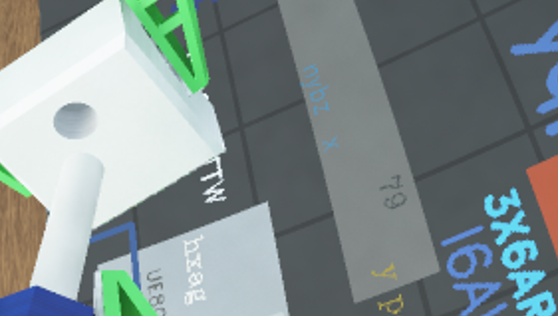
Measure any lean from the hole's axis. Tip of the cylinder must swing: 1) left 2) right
1
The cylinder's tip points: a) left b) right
b
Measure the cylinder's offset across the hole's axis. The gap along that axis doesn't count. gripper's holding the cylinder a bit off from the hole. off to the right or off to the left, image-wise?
to the right
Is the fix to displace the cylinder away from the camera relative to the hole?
Yes
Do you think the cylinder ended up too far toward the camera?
Yes
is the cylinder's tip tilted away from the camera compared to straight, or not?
no
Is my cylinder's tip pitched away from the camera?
No.
